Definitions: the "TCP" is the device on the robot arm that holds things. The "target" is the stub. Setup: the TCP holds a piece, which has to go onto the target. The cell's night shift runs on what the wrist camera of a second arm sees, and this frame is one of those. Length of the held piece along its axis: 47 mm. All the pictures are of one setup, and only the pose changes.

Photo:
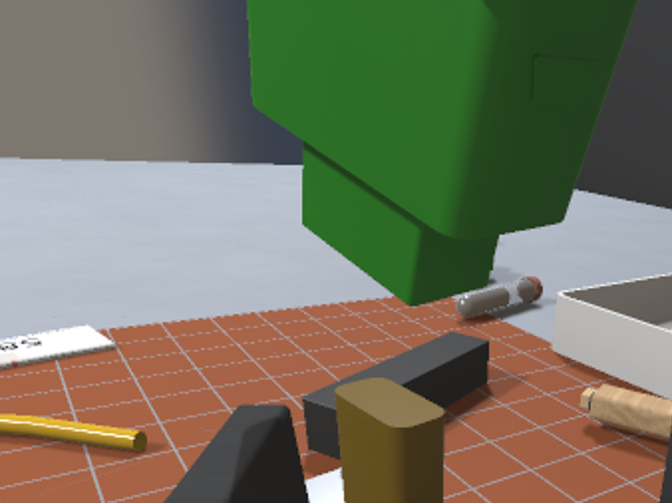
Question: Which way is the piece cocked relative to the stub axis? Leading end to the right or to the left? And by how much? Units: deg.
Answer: Left, 8 degrees
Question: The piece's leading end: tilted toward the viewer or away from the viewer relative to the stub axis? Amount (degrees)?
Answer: Away, 15 degrees
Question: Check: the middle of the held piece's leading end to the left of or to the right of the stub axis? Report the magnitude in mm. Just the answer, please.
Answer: Right, 2.1 mm

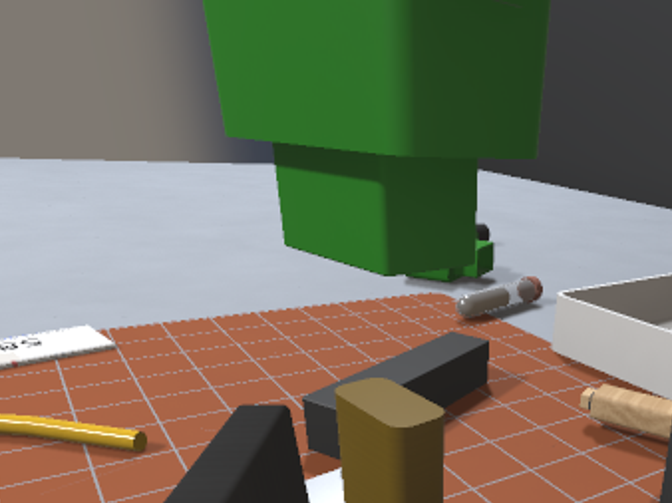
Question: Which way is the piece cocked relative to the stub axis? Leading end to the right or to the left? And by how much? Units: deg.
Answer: 0 degrees
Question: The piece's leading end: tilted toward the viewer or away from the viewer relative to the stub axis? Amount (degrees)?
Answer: Toward, 1 degree
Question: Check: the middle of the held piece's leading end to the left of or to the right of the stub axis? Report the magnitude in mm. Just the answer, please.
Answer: Left, 0.9 mm

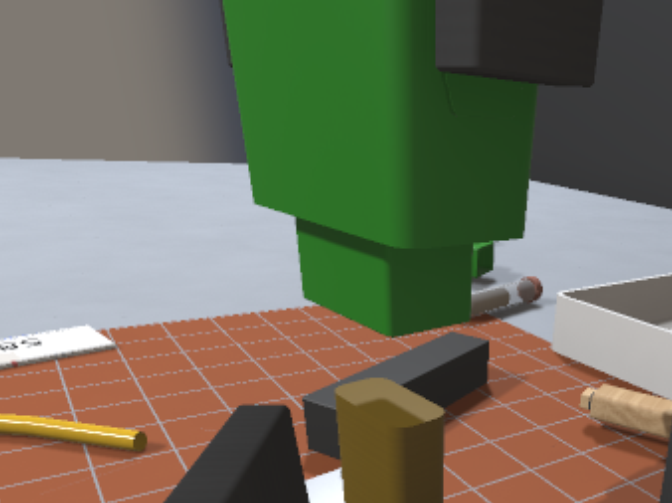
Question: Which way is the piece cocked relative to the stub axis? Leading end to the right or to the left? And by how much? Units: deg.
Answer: 0 degrees
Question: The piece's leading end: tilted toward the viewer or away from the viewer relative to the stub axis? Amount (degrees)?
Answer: 0 degrees
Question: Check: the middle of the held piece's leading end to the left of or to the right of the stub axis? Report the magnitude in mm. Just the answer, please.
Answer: 0.0 mm

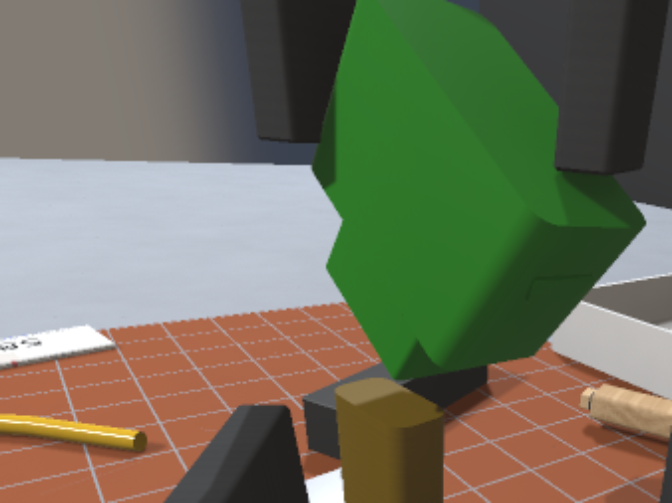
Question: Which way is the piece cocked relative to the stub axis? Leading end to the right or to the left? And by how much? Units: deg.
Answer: Left, 22 degrees
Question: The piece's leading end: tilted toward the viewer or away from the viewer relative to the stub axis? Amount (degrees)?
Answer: Away, 27 degrees
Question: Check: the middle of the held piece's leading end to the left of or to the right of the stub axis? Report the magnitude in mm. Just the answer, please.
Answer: Right, 2.2 mm
